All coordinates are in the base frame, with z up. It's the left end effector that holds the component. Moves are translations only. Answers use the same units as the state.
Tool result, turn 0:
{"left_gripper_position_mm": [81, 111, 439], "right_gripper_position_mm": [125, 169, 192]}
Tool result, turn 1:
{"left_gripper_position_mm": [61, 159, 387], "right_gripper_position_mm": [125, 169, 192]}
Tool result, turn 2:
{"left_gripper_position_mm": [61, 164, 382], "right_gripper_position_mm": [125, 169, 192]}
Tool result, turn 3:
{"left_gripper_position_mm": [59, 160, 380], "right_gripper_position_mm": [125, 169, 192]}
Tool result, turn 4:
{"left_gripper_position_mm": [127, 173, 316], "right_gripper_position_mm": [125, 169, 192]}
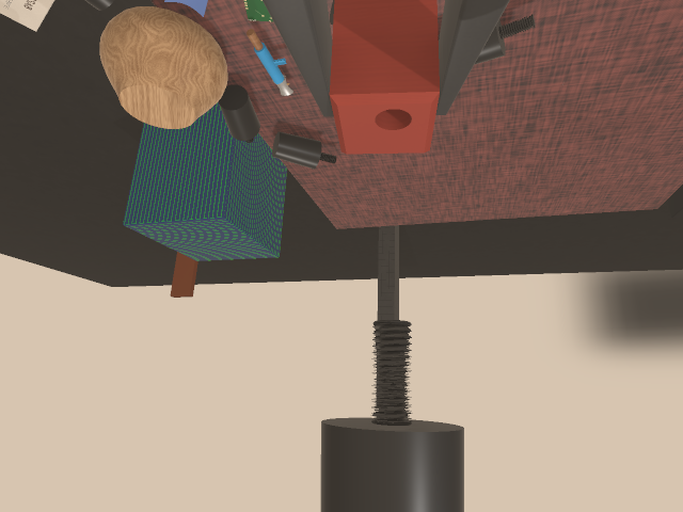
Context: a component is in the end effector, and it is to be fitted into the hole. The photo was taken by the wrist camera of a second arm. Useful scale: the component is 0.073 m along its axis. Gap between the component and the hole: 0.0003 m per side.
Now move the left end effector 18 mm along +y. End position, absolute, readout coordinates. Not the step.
[127, 191, 316]
